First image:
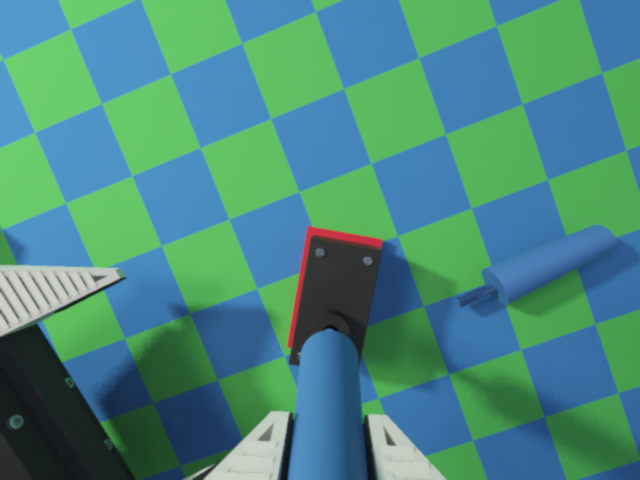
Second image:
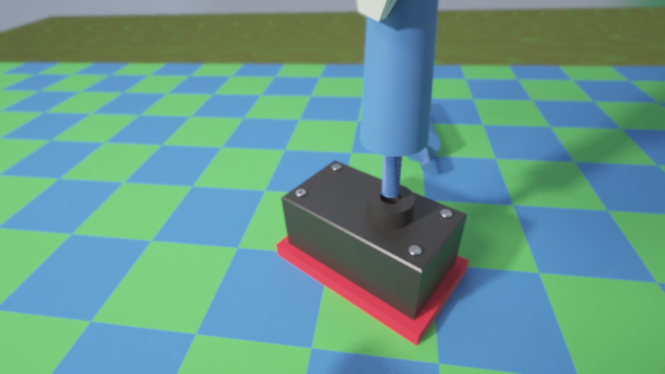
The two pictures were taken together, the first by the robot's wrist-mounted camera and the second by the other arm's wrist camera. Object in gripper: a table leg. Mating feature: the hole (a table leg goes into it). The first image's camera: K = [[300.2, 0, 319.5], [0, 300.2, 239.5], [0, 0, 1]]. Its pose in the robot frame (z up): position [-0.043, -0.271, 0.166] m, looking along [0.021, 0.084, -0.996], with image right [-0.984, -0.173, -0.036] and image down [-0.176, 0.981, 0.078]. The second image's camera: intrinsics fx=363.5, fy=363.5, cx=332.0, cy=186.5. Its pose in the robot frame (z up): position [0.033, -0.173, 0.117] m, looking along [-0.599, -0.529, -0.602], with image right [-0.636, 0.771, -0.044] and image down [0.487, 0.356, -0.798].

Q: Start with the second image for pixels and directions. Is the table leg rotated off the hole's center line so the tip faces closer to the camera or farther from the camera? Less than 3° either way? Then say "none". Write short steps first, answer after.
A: Tip at [390, 192]
50 mm back along its center line: [400, 36]
If it were straight, that would be at [400, 36]
The difference has a component of 0.0 px farther from the camera
At about 1.09 px/mm, that's 0.0 / 1.09 = 0.0 mm
Its back end leans asin(0.0 / 50) = 0° that way
Final answer: none
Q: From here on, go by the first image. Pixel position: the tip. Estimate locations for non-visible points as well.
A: [329, 335]
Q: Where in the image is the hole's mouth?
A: [330, 333]
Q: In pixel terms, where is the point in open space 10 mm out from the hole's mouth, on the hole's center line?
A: [330, 342]
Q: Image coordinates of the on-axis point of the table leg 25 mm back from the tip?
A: [329, 364]
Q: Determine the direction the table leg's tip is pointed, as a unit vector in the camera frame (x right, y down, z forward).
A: [0.04, -0.08, 1.00]
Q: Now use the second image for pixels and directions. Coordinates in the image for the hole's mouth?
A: [390, 197]
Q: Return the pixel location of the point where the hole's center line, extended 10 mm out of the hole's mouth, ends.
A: [392, 173]
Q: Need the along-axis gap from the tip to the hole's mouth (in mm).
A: 2.4
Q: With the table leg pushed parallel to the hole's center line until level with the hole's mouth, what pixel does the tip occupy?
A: [389, 198]
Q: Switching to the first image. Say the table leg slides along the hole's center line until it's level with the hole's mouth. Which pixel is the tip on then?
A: [329, 333]
